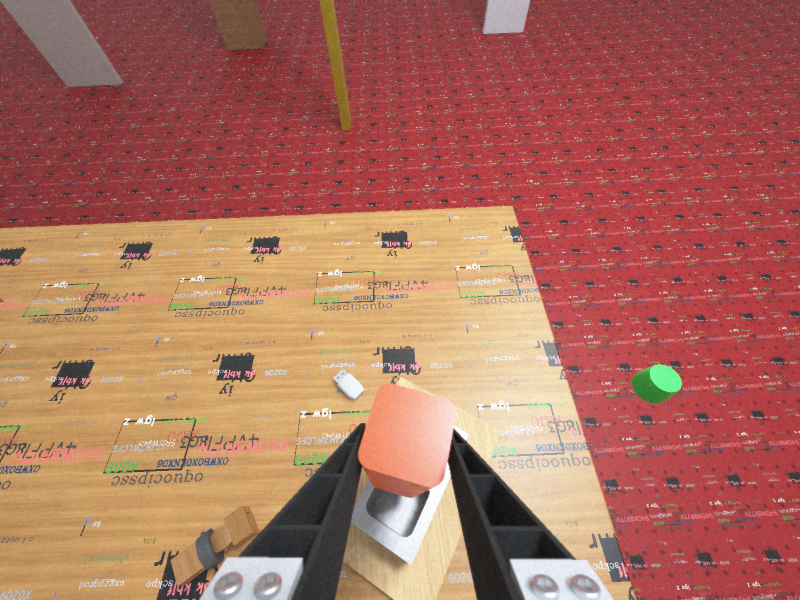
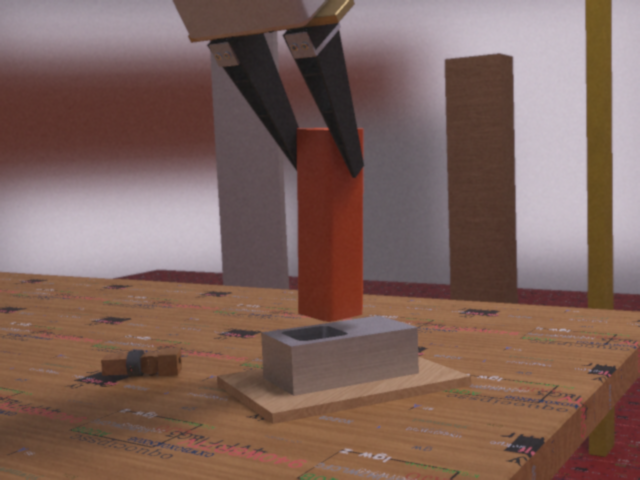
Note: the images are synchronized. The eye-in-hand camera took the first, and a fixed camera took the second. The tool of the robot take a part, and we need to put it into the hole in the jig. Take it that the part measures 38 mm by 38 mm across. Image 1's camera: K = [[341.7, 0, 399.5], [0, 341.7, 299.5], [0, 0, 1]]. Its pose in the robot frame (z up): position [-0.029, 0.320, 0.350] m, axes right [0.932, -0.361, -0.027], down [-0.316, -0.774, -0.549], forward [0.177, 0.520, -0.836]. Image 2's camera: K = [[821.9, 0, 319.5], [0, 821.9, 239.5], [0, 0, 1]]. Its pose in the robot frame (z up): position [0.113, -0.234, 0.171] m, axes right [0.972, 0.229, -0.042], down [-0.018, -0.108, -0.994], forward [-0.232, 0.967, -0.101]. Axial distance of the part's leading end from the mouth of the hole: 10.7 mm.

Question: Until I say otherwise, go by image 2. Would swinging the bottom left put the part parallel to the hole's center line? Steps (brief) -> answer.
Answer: Bottom at (330, 313)
50 mm back along its center line: (330, 247)
If it were straight, that would be at (327, 247)
The difference has a component of 2.5 px right
At about 1.34 px/mm, that's 2.5 / 1.34 = 1.9 mm
Its top leans asin(1.9 / 50) = 2° that way, so its bottom points left
=> no
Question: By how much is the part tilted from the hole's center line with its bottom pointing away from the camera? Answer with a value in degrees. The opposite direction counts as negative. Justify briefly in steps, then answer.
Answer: If it were straight, the part would be seen about 79° from end-on
It's seen about 76° from end-on
Its top leans 79 - 76 = 3° toward the camera, so its bottom points away from the camera
=> 3
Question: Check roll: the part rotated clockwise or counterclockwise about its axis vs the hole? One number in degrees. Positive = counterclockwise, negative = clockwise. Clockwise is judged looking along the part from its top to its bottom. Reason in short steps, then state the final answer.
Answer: Across its bottom, its midline runs from (311, 317) to (349, 309)
Matched to the hole, that would run from (307, 316) to (352, 310)
So it's rolled about 15° counterclockwise
=> 15
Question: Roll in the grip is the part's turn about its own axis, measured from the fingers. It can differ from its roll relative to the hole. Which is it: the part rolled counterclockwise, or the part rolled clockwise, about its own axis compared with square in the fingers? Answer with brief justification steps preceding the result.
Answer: Across its bottom, its midline runs from (311, 317) to (349, 309)
Square in the fingers, that would run from (316, 318) to (344, 308)
So it's rolled about 15° clockwise
=> clockwise
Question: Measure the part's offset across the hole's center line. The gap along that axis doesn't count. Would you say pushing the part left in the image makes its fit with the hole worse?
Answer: No
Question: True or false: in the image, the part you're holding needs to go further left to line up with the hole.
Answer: True
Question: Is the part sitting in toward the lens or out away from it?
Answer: out
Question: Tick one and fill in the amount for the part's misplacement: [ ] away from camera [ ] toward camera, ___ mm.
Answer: Away from camera, 17.9 mm
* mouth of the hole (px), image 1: (398, 498)
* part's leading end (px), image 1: (398, 465)
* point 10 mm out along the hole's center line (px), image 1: (397, 497)
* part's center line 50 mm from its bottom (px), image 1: (400, 457)
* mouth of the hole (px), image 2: (314, 333)
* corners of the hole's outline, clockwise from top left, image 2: (278, 332), (326, 325), (351, 334), (300, 342)
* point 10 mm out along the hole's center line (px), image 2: (313, 319)
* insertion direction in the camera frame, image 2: [0.04, 0.99, 0.10]
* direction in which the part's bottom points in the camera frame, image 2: [0.00, 0.99, 0.16]
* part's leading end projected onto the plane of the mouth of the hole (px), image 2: (331, 327)
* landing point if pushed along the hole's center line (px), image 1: (398, 467)
